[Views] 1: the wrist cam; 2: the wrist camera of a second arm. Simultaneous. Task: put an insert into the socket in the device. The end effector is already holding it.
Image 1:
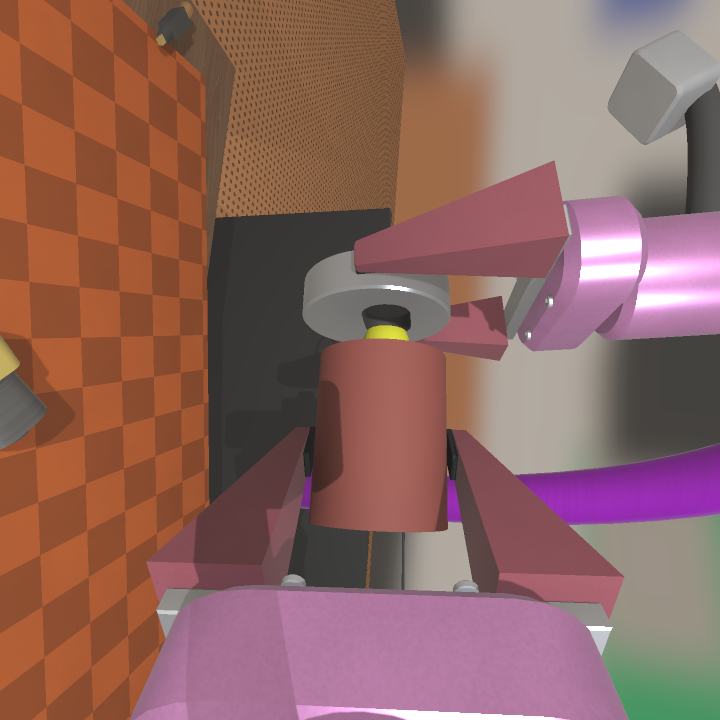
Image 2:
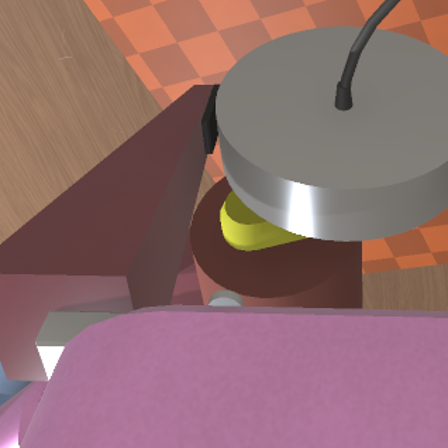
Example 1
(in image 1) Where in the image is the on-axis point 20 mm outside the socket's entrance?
(386, 365)
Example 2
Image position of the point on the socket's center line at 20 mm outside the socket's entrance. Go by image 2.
(343, 212)
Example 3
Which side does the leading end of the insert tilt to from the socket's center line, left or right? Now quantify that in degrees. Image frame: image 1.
Right, 1°
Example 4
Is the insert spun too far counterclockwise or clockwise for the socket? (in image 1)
Clockwise
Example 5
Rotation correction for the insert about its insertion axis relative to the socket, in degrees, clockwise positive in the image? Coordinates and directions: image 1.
-16
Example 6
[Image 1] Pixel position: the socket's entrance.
(387, 320)
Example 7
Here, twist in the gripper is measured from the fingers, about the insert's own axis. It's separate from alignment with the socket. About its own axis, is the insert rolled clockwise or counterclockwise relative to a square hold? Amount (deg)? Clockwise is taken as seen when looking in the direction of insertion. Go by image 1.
Clockwise, 11°
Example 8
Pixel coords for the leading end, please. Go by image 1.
(383, 337)
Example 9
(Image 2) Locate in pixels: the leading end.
(273, 197)
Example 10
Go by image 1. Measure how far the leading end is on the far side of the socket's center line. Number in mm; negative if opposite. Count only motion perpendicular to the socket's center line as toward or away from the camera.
-18.3
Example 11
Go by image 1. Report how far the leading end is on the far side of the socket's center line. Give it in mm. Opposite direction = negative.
-18.3
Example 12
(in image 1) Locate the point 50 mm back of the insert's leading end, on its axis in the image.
(379, 473)
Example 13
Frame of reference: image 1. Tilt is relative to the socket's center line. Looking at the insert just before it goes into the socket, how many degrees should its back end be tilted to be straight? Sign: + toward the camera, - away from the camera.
+2°
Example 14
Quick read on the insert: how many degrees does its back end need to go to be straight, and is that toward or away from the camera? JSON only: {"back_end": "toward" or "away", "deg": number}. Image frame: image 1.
{"back_end": "toward", "deg": 2}
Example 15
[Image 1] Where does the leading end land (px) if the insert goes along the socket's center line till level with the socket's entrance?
(383, 302)
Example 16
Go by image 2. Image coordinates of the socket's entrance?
(343, 155)
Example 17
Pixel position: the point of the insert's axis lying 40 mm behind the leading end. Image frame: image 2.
(284, 292)
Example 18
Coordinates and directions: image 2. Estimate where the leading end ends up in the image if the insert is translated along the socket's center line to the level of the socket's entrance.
(270, 155)
